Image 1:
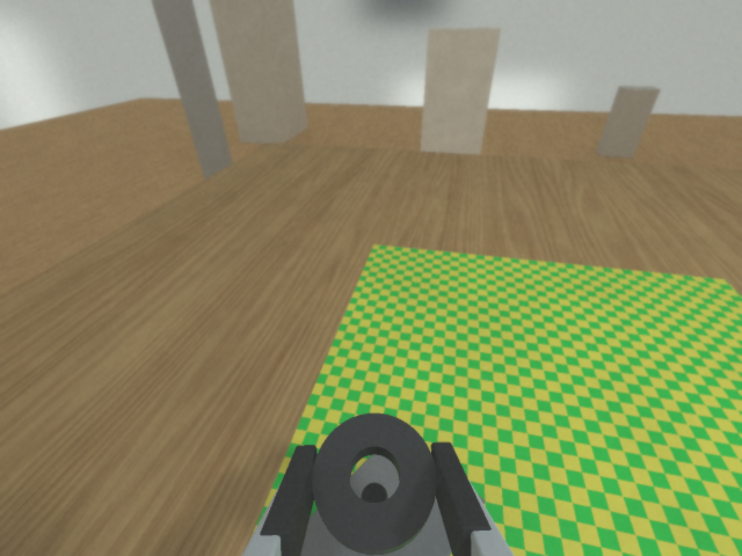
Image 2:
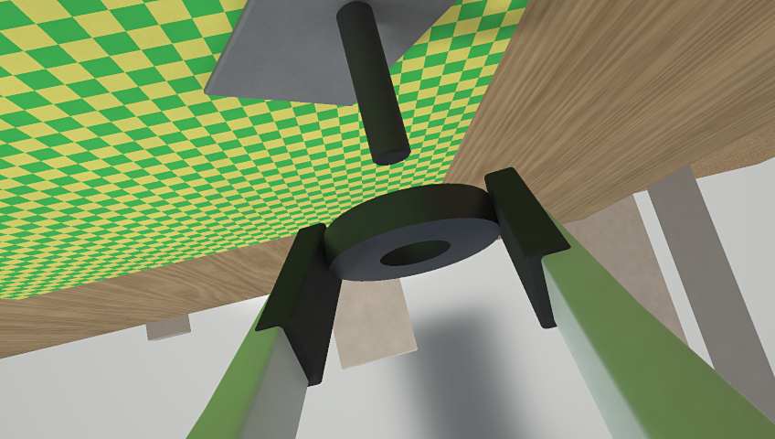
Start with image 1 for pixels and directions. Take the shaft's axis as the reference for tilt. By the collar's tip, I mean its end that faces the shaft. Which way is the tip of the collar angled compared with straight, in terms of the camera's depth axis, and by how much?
Away from the camera, 9°

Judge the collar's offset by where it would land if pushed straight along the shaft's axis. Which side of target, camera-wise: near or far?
Near.

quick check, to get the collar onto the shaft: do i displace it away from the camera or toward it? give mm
away from the camera, 2.5 mm
